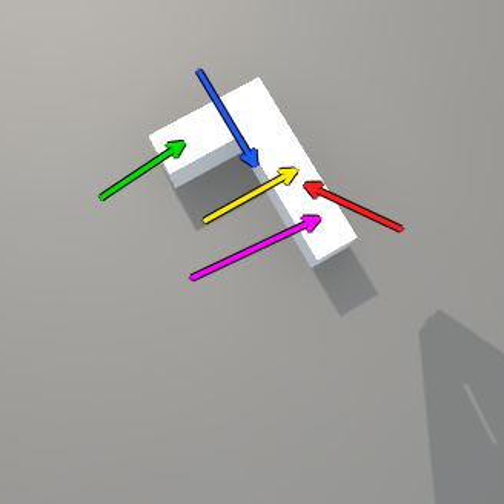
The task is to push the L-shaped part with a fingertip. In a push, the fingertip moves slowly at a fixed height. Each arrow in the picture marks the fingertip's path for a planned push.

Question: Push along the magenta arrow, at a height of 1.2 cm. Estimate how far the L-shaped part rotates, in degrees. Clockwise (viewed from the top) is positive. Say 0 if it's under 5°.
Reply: -21
